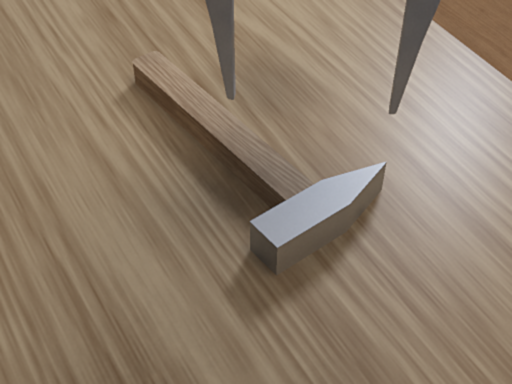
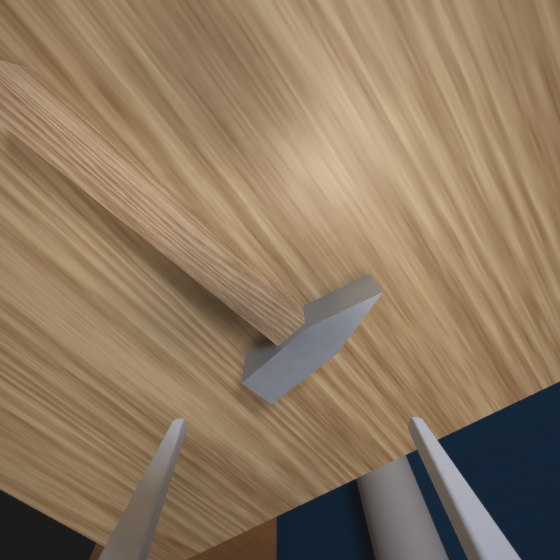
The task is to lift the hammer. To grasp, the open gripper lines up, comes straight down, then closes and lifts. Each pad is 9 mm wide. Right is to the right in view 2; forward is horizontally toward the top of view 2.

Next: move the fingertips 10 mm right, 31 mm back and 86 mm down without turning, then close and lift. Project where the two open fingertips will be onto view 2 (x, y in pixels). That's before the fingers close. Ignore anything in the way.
(236, 355) and (368, 355)

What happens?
It swings in the fingers, since they grip too far from its center of mass.
